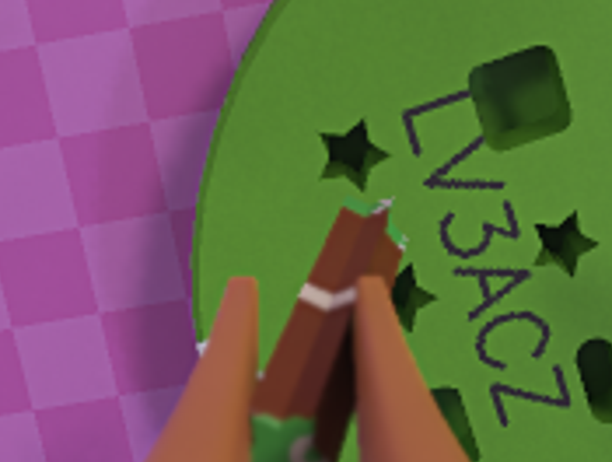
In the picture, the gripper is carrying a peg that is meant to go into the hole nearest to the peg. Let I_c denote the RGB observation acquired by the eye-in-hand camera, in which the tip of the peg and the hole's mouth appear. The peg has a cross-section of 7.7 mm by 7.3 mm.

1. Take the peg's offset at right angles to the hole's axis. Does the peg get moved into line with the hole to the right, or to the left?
left
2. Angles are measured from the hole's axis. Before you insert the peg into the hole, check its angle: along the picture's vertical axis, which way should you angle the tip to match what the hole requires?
Down
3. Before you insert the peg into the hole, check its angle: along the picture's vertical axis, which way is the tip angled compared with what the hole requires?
Up
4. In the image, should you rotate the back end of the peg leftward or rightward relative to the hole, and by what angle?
Rightward, 9°
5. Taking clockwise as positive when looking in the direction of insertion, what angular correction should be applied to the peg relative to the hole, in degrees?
-19°
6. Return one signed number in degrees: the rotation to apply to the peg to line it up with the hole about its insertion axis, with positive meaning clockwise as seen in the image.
-19
